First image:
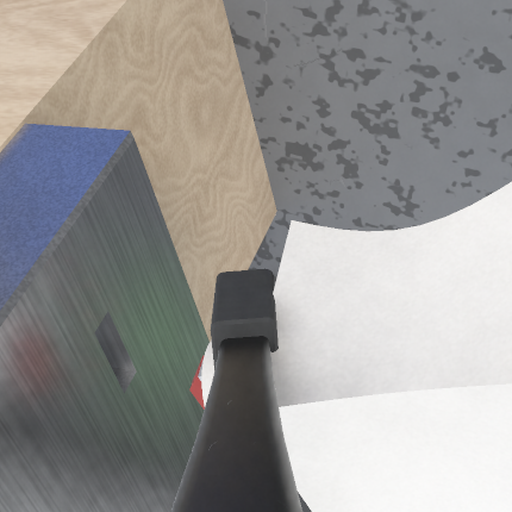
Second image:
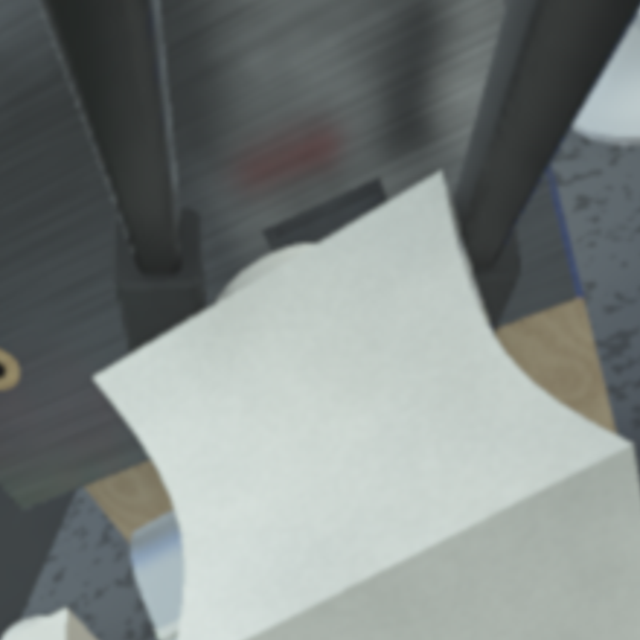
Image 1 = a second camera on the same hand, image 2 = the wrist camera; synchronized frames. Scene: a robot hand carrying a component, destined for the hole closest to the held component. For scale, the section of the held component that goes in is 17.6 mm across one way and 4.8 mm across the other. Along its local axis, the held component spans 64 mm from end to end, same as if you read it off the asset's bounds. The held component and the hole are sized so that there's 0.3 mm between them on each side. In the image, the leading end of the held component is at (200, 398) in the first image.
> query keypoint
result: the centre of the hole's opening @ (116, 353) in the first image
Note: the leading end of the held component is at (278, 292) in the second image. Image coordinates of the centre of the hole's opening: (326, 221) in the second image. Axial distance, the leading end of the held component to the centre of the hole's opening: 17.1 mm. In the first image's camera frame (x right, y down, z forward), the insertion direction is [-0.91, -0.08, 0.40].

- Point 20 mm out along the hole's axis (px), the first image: (210, 370)
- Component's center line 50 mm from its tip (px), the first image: (468, 368)
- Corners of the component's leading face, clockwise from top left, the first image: (192, 380), (211, 406), (209, 416), (189, 390)
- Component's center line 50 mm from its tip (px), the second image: (403, 566)
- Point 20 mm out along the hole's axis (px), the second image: (330, 298)
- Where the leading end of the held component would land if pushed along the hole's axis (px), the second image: (279, 227)
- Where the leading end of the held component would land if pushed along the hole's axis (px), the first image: (122, 382)
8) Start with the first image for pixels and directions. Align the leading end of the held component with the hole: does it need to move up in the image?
Yes
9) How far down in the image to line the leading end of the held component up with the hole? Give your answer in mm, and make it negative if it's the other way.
-5.2
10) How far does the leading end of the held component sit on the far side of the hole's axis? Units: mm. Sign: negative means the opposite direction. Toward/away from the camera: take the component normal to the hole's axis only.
4.5
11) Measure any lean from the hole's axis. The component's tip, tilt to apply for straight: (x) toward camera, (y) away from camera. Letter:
x
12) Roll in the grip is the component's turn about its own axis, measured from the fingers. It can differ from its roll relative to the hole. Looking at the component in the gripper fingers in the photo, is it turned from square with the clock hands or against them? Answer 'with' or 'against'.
against
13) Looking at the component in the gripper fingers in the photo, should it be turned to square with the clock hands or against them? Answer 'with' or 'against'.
with
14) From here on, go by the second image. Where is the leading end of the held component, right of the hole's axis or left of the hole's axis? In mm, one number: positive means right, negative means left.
-6.8
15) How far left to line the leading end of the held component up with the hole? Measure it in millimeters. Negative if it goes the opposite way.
-6.8
